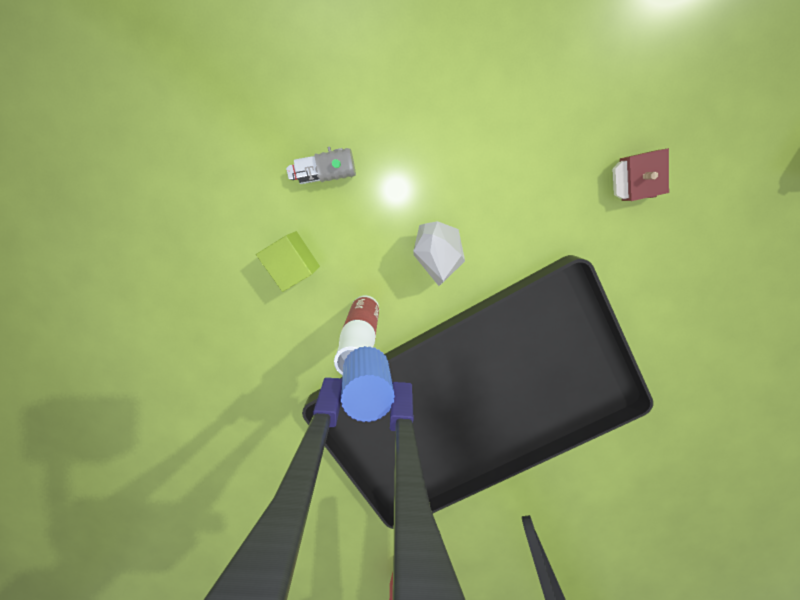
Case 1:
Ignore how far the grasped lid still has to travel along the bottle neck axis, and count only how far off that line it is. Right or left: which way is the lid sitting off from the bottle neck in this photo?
right

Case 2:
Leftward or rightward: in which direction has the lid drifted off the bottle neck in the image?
Rightward

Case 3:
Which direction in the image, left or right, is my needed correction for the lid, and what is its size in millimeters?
Left, 8 mm

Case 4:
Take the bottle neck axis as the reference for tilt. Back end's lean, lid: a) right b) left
a
